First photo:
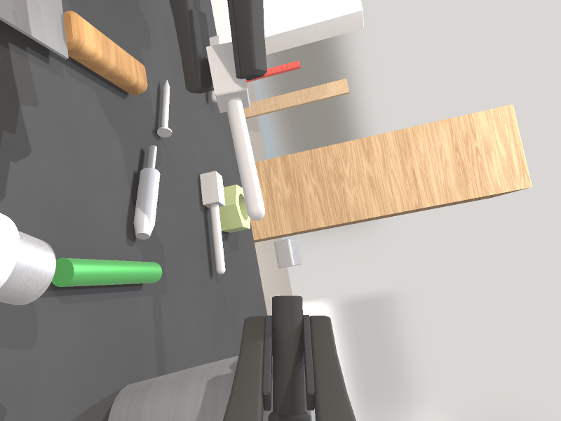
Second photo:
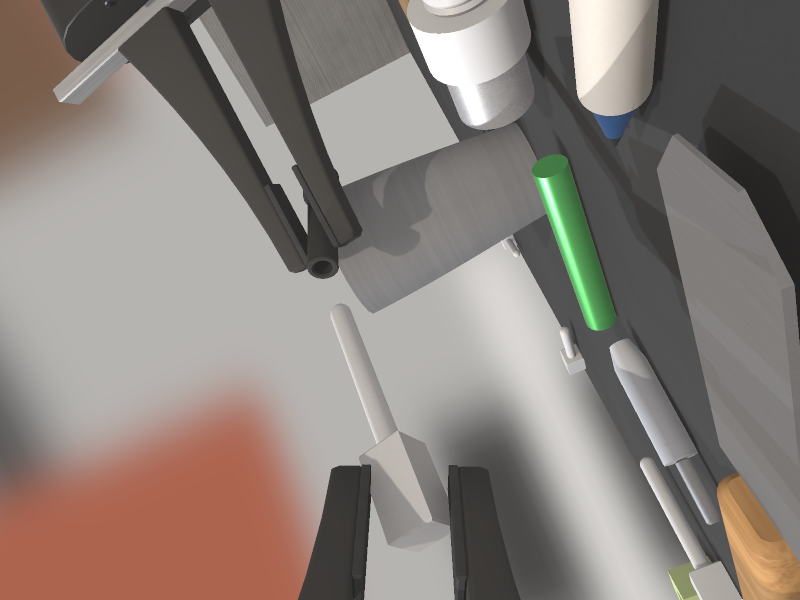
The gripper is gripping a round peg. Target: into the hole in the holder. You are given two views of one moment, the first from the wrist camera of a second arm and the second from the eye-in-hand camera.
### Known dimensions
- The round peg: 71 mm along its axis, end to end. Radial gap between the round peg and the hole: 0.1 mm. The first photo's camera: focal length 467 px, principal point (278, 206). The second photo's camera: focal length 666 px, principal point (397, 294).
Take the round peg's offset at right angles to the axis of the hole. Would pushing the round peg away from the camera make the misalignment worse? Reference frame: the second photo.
No
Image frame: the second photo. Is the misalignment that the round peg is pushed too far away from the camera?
No
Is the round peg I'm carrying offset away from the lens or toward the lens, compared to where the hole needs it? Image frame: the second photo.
It's offset toward the lens.
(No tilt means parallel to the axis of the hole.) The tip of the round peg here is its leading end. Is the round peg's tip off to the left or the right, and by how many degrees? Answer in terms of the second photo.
The left, 14°
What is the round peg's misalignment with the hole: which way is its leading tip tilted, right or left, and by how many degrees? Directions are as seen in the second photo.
Left, 14 degrees
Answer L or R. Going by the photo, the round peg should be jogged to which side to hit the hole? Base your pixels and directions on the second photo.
L
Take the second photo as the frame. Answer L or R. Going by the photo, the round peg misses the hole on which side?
R
